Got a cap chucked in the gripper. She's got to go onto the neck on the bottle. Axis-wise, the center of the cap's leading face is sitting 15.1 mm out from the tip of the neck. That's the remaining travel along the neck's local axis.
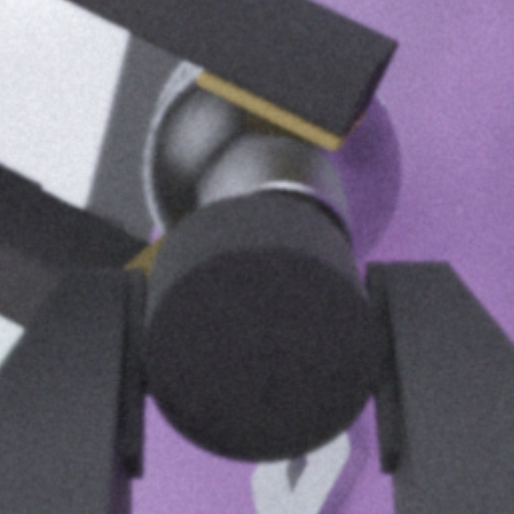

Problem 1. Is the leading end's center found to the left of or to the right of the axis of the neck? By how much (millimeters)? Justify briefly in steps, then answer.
Leading end at x=254, y=292, neck at x=279, y=256
Gap along the axis ≈ 15.1 mm
Pushed straight on, it lands at x=252, y=238
Its miss has a component of 25.4 px to the left
Scale that way ≈ 9.01 px/mm
Offset = 25.4 / 9.01 = 2.8 mm
So: left, 2.8 mm
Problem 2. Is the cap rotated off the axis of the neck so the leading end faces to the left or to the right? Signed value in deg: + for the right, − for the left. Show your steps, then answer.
Leading end at x=254, y=292
10 mm back along its center line: x=259, y=335
If it were straight, that would be at x=255, y=335
The difference has a component of 4.3 px to the right
At about 10.89 px/mm, that's 4.3 / 10.89 = 0.4 mm
Its back end leans asin(0.4 / 10) = 2° that way, so its leading end points to the left
So: -2
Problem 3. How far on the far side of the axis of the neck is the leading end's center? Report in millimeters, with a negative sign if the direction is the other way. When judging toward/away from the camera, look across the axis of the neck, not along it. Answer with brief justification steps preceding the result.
Leading end at x=254, y=292, neck at x=279, y=256
Gap along the axis ≈ 15.1 mm
Pushed straight on, it lands at x=252, y=238
Its miss has a component of 19.1 px nearer to the camera
Scale that way ≈ 8.4 px/mm
Offset = 19.1 / 8.4 = 2.3 mm
So: -2.3
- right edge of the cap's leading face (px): x=360, y=285
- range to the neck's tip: 14.0 cm
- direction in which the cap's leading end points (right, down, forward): [-0.02, -0.31, 0.95]
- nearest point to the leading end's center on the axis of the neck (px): x=283, y=312
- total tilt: 2°
